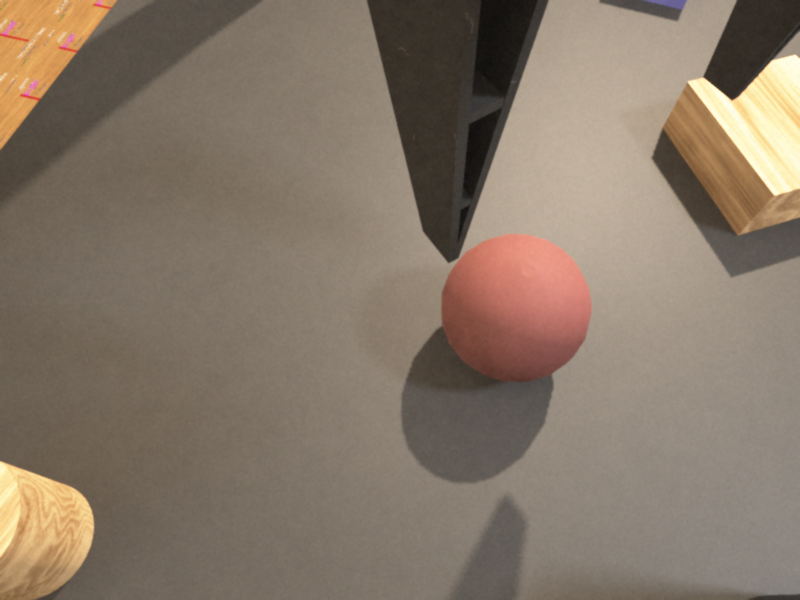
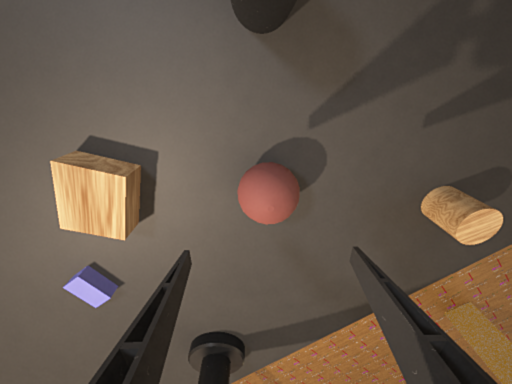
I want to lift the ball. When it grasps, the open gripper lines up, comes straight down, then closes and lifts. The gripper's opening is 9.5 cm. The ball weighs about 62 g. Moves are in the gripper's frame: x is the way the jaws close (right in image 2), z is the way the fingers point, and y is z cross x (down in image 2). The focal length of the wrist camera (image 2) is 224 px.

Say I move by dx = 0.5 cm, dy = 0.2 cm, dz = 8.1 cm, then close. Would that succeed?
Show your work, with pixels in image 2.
Open fingertips: [217, 196] and [321, 194]
Their height above the table: 3.6 cm
Way in: clear.
The fingers overlap it by 2.2 cm from their tips.
Width at the pads: 5.5 cm
Once gripped, the pads press on it about 10° from head-on.
Weight: about 62 g
Center of mass: [268, 193], 0.1 cm horizontally from the middle of where it's gripped
The pads can hold that.
Answer: Yes.
